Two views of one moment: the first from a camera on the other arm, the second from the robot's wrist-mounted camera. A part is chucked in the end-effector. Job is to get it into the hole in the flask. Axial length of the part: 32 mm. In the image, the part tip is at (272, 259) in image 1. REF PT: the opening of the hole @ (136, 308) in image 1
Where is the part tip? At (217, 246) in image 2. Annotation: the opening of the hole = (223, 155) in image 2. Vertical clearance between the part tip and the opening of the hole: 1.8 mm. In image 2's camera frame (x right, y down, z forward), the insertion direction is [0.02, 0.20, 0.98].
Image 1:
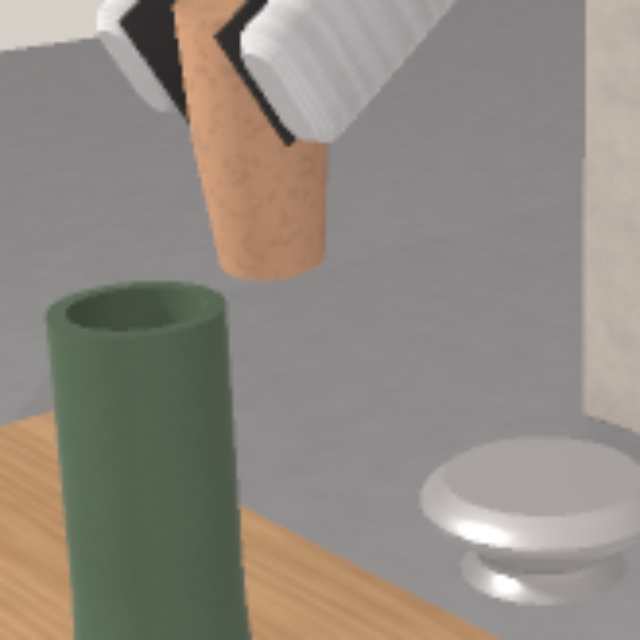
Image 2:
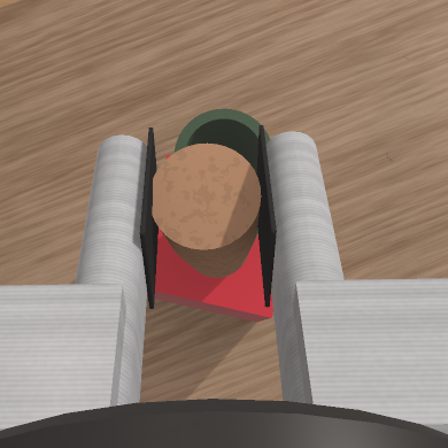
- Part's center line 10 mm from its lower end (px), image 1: (265, 181)
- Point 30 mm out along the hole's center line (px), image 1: (115, 45)
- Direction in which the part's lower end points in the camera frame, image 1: [0.06, 0.91, 0.41]
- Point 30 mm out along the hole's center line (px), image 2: (227, 103)
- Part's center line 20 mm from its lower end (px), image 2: (210, 217)
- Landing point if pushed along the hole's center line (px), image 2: (216, 247)
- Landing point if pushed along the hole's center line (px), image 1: (273, 273)
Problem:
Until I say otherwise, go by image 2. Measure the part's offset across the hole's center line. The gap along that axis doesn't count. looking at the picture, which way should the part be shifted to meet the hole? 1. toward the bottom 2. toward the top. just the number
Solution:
2
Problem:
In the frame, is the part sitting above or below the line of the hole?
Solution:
Below
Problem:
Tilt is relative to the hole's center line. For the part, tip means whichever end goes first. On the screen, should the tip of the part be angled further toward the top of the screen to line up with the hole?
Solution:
Yes
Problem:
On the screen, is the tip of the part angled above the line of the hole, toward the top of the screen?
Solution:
No
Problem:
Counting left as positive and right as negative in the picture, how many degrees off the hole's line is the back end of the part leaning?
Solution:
4°
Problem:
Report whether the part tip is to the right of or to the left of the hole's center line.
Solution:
Left
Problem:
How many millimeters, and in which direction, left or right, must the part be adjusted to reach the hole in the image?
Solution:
1.5 mm, right
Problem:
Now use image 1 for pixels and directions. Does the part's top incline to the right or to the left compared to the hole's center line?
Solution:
Left
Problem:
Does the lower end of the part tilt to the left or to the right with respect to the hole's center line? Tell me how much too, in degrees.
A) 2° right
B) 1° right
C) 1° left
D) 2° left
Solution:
A
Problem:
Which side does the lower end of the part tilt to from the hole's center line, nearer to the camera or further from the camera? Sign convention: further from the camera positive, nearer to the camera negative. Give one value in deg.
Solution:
7
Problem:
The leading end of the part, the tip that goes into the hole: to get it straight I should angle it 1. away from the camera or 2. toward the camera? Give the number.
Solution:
2
